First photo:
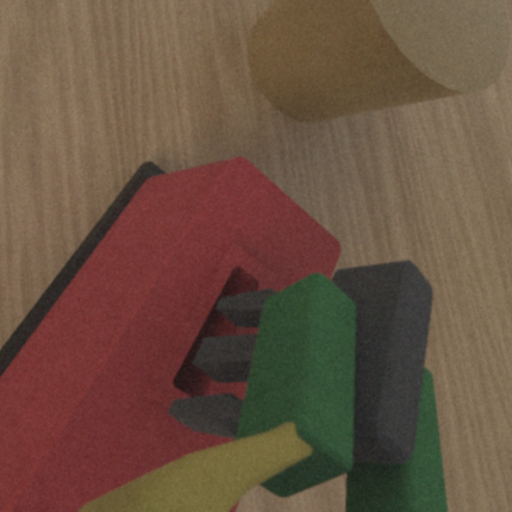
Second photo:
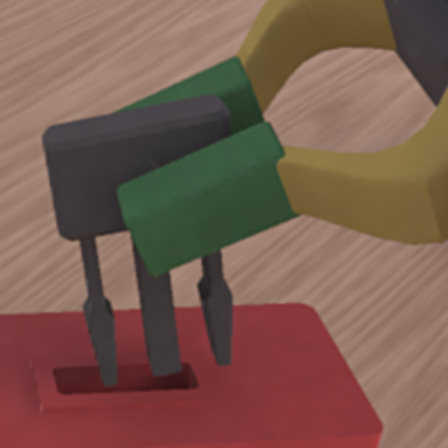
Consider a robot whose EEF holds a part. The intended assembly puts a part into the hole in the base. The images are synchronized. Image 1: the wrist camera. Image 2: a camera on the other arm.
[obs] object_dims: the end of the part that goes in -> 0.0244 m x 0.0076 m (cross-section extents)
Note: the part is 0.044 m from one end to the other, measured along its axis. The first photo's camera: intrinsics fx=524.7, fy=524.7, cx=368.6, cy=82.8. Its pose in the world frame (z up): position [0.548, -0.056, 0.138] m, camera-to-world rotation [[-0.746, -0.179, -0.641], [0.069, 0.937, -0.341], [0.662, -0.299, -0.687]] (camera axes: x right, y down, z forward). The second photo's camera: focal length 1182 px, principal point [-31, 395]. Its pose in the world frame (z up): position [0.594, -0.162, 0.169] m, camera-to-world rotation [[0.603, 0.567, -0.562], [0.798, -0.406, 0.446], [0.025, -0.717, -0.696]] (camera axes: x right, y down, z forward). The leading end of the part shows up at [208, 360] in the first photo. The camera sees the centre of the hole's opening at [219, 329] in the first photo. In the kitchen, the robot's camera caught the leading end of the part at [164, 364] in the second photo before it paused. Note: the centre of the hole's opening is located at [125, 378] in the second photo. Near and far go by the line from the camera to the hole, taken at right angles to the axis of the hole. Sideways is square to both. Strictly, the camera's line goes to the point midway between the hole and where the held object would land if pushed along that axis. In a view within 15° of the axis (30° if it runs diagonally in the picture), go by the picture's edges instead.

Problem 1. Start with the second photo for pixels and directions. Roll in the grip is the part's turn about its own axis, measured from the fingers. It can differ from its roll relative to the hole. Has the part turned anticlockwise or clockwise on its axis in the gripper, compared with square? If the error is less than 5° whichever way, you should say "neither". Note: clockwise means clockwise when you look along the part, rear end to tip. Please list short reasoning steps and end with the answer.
Across its tip, its midline runs from [101, 376] to [227, 353]
Square in the fingers, that would run from [101, 375] to [228, 354]
So it's rolled about 1° anticlockwise
Answer: neither
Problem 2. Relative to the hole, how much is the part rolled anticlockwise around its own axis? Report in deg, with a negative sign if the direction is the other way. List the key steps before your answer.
Across its tip, its midline runs from [101, 376] to [227, 353]
Matched to the hole, that would run from [101, 378] to [227, 351]
So it's rolled about 3° clockwise
Answer: -3
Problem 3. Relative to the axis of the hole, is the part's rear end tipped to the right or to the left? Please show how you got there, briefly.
Tip at [164, 364]
30 mm back along its center line: [143, 204]
If it were straight, that would be at [186, 209]
The difference has a component of 42.8 px to the left
At about 6.39 px/mm, that's 42.8 / 6.39 = 6.7 mm
Its rear end leans asin(6.7 / 30) = 13° that way, so its tip points to the right
Answer: Left
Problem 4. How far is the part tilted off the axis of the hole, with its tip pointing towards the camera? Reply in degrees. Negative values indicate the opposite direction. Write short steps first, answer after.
If it were straight, the part would be seen about 55° from end-on
It's seen about 59° from end-on
Its rear end leans 59 - 55 = 4° further from the camera, so its tip points nearer to the camera
Answer: 4
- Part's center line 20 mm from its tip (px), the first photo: [290, 356]
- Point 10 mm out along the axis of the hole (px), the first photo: [248, 333]
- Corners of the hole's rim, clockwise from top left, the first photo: [235, 263], [260, 282], [201, 402], [170, 384]
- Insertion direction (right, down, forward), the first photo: [-0.74, 0.22, 0.64]
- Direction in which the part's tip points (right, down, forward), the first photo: [-0.86, 0.27, 0.44]
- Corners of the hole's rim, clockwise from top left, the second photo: [51, 367], [189, 361], [200, 388], [58, 395]
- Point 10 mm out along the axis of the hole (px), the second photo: [131, 330]
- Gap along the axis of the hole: 3.3 mm
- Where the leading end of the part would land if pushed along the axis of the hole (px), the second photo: [162, 380]
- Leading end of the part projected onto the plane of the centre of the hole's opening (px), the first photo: [199, 358]
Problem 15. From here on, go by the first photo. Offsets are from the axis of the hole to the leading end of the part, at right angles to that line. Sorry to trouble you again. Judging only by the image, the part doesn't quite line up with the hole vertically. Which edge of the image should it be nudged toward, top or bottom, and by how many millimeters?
Top, 5.7 mm
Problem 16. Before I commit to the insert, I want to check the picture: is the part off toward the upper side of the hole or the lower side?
It's off toward the lower side in the picture.
